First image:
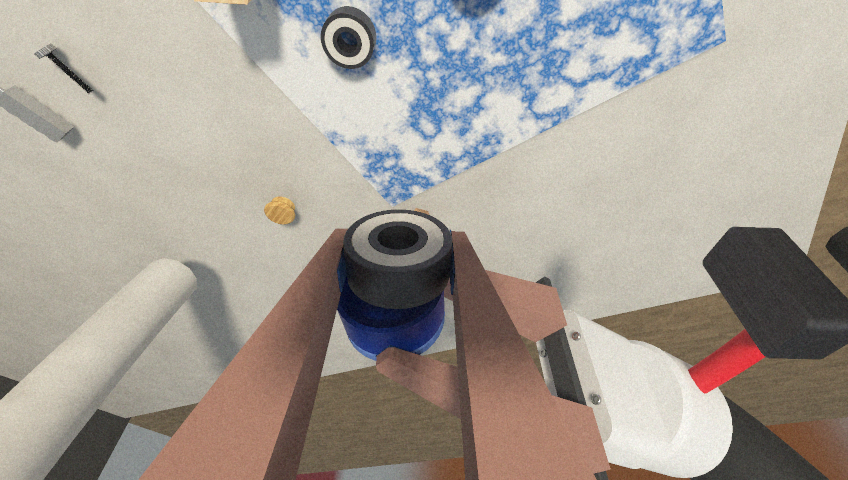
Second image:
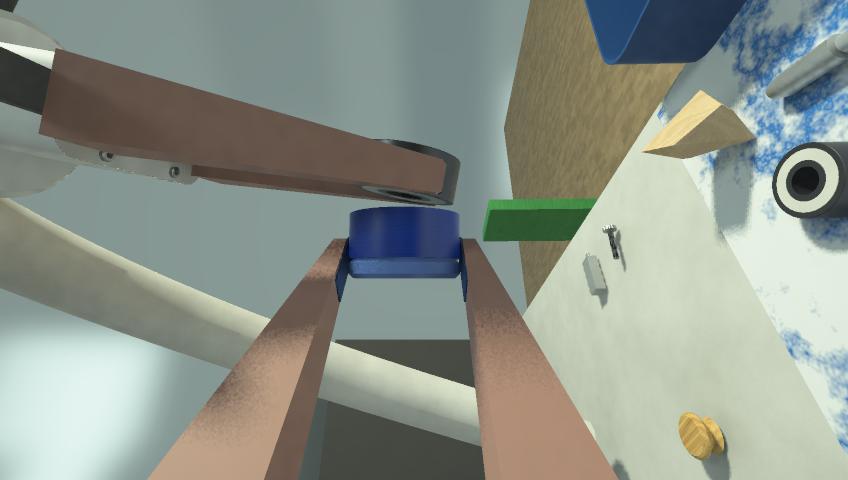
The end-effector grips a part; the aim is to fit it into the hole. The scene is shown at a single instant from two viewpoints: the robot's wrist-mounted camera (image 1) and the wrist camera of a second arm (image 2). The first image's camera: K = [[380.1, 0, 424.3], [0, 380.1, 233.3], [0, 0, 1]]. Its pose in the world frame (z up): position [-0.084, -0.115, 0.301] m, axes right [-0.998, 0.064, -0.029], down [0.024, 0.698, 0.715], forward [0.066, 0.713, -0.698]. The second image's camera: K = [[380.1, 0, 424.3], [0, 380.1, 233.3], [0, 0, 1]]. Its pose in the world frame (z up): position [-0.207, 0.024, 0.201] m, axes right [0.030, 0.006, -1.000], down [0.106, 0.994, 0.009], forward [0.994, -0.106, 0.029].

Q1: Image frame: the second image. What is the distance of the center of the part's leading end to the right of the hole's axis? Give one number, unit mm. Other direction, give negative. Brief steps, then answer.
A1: Leading end at (404, 195), hole at (405, 216)
Gap along the axis ≈ 7.2 mm
Pushed straight in, it lands at (404, 214)
Its miss has a component of 1.0 px to the left
Scale that way ≈ 2.61 px/mm
Offset = 1.0 / 2.61 = 0.4 mm
So: -0.4
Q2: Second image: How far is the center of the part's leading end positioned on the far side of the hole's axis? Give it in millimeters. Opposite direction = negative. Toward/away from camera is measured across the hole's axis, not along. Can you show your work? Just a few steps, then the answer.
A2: The second image: leading end at (404, 195), hole at (405, 216)
The first image: leading end at (398, 271), hole at (388, 283)
Let g be the gap along the axis, d the offset away from the second image's camera, and s the offset to the right in the second image
s ≈ -0.4 mm
In the second image it looks 7.8 mm out along the axis: 0.99 g - 0.15 d = 7.8
In the first image it looks 4.7 mm across the axis (right is positive): -0.98 d + 0.18 s = 4.7
Solving: g = 7.1 mm, d = -4.9 mm
So: -4.9
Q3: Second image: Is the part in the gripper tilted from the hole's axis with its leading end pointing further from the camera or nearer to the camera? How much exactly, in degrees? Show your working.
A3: Leading end at (404, 195)
10 mm back along its center line: (409, 169)
If it were straight, that would be at (404, 169)
The difference has a component of 0.7 px nearer to the camera
At about 0.72 px/mm, that's 0.7 / 0.72 = 1.0 mm
Its tail end leans asin(1.0 / 10) = 6° that way, so its leading end points further from the camera
So: further, 6 degrees
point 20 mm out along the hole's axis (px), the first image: (380, 248)
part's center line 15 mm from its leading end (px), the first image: (398, 238)
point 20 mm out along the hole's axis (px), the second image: (405, 166)
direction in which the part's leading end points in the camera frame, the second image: [-0.18, 0.98, -0.02]
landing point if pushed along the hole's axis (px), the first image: (400, 283)
